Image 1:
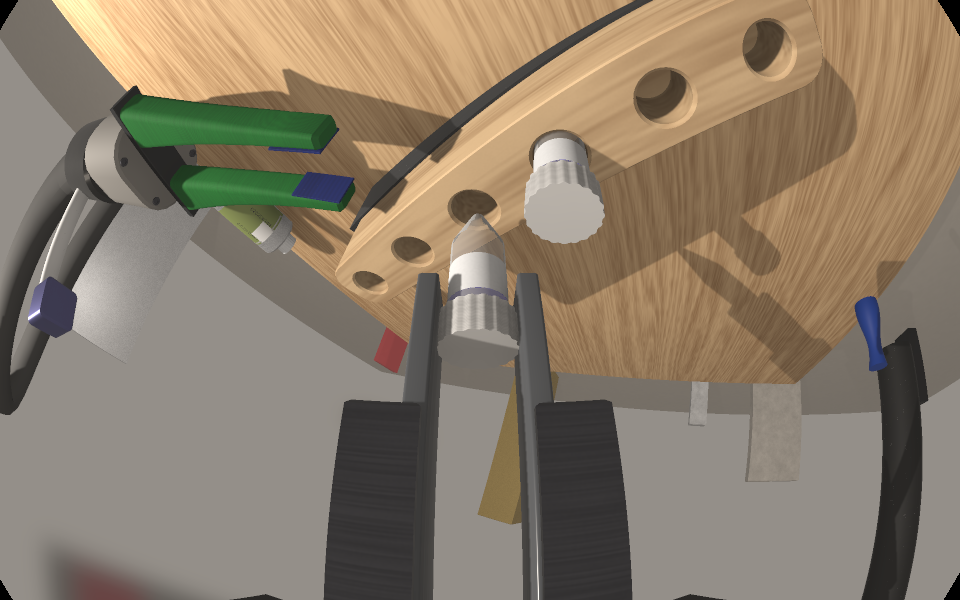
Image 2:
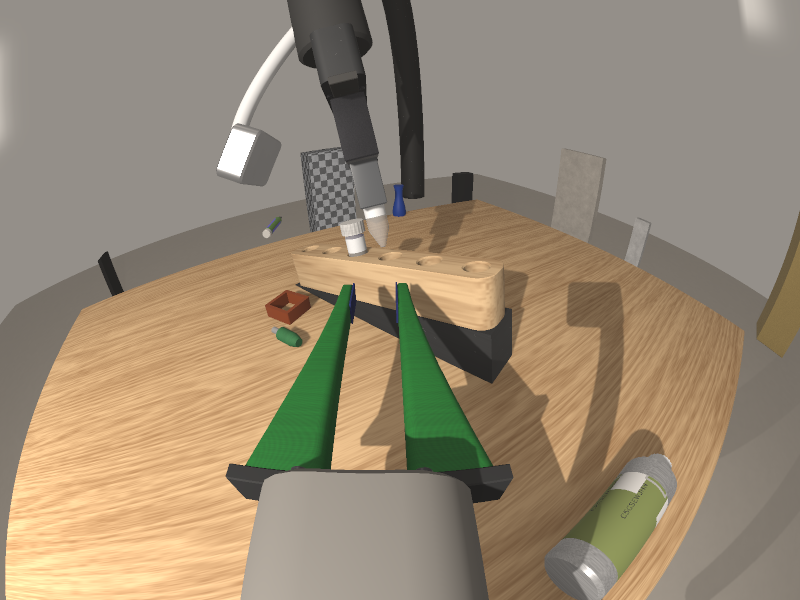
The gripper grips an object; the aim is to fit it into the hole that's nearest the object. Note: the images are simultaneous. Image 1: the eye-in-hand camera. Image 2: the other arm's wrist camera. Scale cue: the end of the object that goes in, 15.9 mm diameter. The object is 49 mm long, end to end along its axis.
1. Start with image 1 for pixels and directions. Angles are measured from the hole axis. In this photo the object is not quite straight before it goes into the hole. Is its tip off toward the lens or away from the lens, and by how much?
Away from the lens, 4°
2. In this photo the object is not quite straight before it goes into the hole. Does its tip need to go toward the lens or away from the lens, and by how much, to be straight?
Toward the lens, 4°
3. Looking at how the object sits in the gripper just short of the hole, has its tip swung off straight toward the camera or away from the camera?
Its tip has swung 4° away from the camera.
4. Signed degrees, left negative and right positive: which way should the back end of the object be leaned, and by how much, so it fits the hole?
-7°
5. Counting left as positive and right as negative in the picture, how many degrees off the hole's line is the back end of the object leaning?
-7°
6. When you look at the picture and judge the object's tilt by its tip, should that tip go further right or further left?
The tip should go further right.
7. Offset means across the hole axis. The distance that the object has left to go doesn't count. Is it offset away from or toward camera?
Toward
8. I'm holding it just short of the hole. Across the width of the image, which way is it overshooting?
To the right.
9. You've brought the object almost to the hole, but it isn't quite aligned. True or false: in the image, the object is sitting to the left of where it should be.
False
